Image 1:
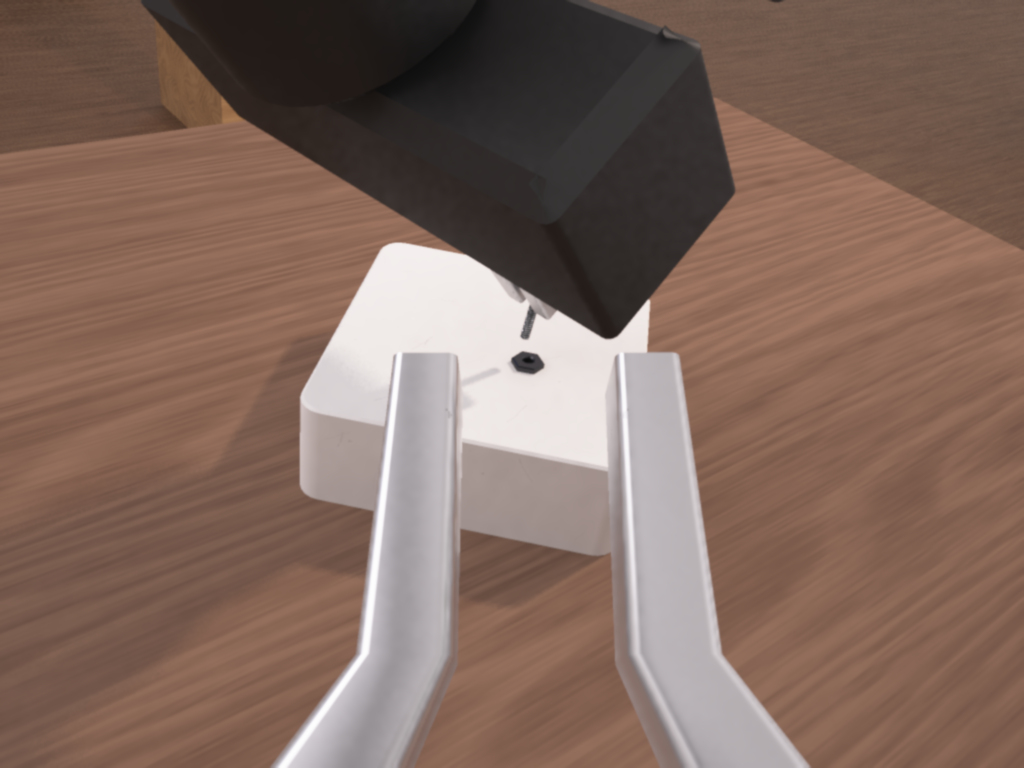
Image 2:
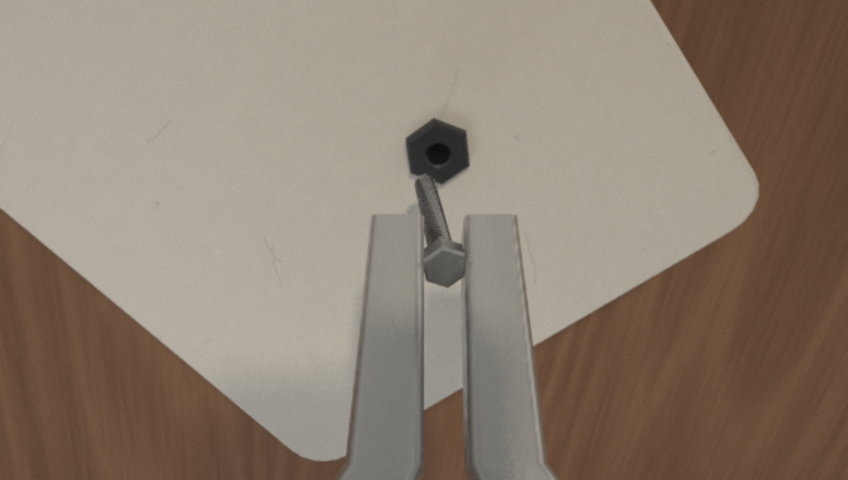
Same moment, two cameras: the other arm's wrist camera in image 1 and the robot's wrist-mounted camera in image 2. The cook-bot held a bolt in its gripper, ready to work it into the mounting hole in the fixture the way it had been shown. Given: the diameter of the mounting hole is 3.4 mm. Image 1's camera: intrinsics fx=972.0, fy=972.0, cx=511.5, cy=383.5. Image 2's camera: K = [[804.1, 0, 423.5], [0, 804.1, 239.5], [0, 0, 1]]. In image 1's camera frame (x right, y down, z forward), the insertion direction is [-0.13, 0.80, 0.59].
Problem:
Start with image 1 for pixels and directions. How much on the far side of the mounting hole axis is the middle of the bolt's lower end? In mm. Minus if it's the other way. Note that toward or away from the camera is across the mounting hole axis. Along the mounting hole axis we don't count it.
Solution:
1

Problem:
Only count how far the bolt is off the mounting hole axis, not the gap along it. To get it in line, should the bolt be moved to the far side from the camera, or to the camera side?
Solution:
To the camera side, 1 mm.

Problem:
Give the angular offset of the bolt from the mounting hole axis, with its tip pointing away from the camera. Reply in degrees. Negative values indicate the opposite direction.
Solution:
-1

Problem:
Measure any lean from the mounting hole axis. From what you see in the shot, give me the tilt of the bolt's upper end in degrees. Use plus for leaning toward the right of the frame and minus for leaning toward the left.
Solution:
6°

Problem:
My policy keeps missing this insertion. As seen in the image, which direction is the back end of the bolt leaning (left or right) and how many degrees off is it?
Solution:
Right, 6 degrees
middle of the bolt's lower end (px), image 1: (524, 337)
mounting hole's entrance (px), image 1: (528, 359)
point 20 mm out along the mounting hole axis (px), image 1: (538, 302)
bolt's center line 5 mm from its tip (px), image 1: (528, 323)
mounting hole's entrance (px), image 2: (438, 155)
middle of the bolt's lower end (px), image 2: (424, 183)
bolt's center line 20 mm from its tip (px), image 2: (441, 251)
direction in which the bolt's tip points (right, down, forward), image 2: [-0.09, -0.45, 0.89]
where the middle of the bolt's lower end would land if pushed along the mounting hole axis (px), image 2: (423, 161)
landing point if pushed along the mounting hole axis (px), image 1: (521, 357)
